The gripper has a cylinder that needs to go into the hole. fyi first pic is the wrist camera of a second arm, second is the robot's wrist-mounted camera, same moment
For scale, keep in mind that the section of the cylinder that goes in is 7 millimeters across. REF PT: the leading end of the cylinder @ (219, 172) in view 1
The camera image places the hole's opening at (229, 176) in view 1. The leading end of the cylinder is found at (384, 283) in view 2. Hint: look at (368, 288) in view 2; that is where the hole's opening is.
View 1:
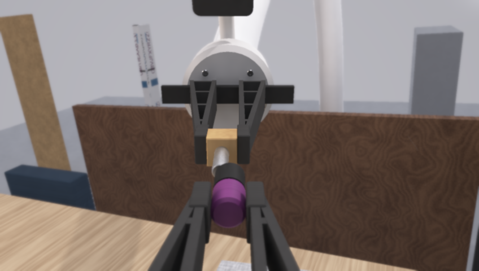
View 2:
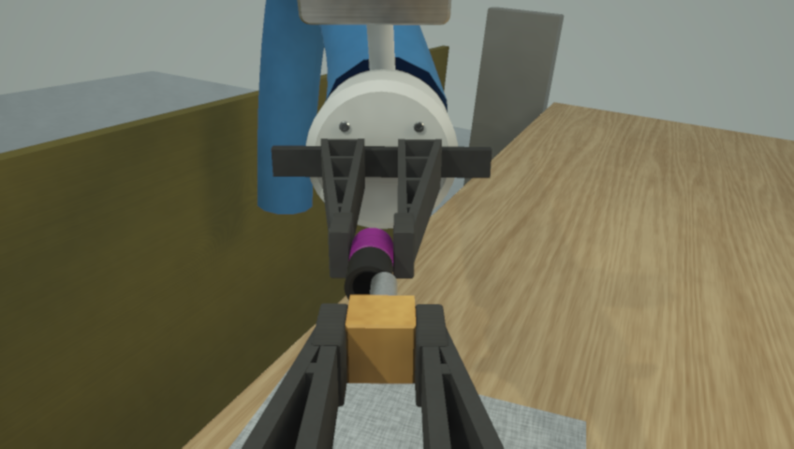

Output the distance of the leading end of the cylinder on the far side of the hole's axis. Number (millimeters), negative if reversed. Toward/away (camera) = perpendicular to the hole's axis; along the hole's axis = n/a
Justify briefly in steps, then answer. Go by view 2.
View 2: tip at (384, 283), hole at (368, 288)
View 1: tip at (219, 172), hole at (229, 176)
Let g be the gap along the axis, d the offset away from view 2's camera, and s the offset to the right in view 2
s ≈ 4.1 mm
In view 2 it looks -1.6 mm out along the axis: 0.46 g + 0.89 d - 0.03 s = -1.6
In view 1 it looks 1.6 mm out along the axis: 0.47 g - 0.88 d - 0.11 s = 1.6
Solving: g = 0.6 mm, d = -2.0 mm
=> -2.0
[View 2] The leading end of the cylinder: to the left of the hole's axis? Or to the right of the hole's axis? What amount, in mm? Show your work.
Tip at (384, 283), hole at (368, 288)
Gap along the axis ≈ 0.6 mm
Pushed straight in, it lands at (384, 282)
Its miss has a component of 15.6 px to the right
Scale that way ≈ 3.78 px/mm
Offset = 15.6 / 3.78 = 4.1 mm
=> 4.1 mm right
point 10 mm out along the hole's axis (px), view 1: (230, 165)
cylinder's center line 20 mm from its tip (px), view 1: (221, 152)
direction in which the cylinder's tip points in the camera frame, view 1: [0.00, 0.36, -0.93]
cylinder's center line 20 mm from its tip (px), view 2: (382, 322)
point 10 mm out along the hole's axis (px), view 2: (366, 306)
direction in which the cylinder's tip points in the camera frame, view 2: [0.01, -0.36, 0.93]
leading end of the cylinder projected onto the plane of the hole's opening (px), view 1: (219, 172)
